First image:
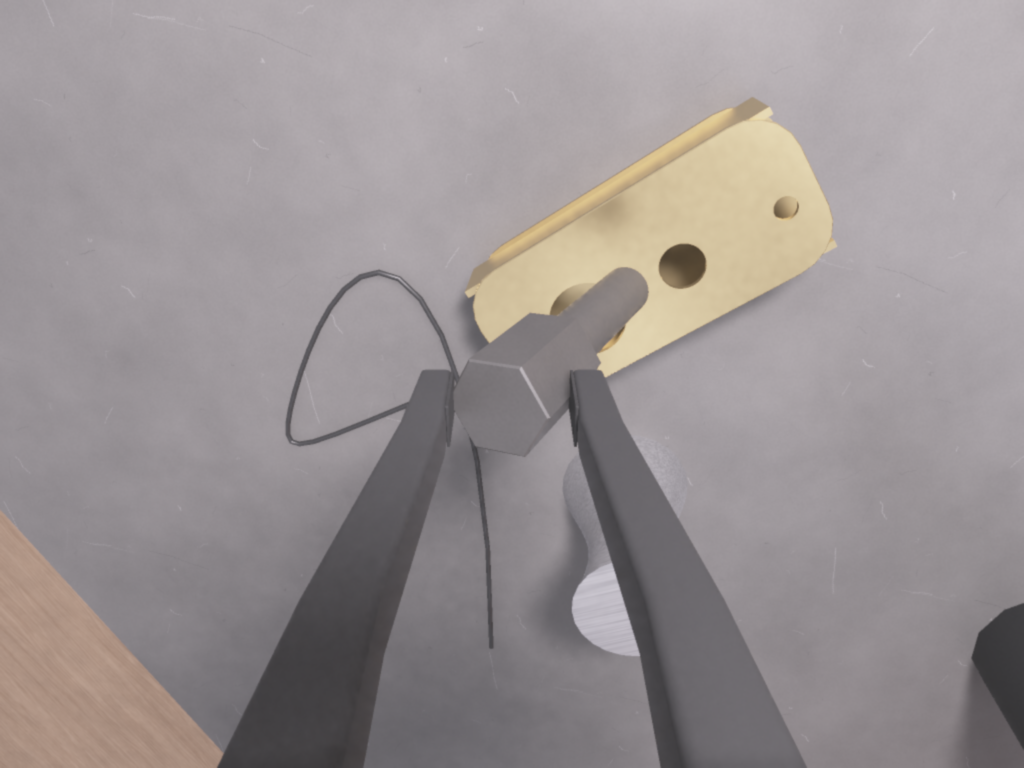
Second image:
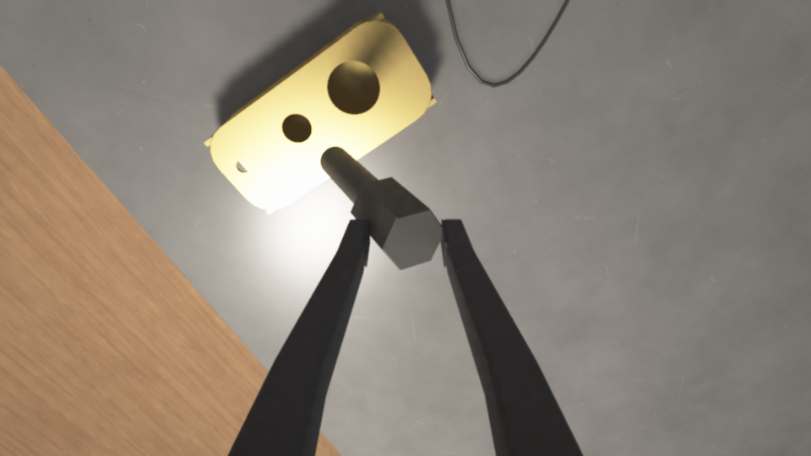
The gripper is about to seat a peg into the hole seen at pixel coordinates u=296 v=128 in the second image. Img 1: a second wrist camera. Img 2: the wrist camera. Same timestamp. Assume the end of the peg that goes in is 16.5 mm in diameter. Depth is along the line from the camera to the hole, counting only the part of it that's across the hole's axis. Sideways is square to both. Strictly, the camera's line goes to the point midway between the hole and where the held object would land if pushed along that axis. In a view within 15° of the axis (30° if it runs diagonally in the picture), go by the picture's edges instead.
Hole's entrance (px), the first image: [682, 266]
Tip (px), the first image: [625, 290]
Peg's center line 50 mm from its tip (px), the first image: [571, 340]
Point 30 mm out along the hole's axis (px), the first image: [692, 292]
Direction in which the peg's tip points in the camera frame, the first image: [0.44, -0.39, 0.81]
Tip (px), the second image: [334, 160]
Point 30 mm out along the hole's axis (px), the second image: [290, 142]
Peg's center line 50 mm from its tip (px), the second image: [368, 194]
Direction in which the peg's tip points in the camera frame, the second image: [-0.44, -0.43, 0.79]
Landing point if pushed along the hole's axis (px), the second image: [338, 136]
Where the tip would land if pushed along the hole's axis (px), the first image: [619, 250]

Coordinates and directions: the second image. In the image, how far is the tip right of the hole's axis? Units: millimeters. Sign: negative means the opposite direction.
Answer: 25.8

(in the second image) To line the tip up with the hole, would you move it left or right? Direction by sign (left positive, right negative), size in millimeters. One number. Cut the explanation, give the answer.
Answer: 25.8

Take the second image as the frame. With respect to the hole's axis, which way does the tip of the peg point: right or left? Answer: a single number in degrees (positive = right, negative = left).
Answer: -20

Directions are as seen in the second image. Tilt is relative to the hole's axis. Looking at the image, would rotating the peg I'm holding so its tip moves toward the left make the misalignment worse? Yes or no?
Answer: Yes

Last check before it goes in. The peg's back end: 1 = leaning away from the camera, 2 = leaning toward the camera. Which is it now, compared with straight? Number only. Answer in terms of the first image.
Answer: 2

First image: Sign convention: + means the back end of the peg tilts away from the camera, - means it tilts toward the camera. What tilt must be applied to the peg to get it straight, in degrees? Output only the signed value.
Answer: +8
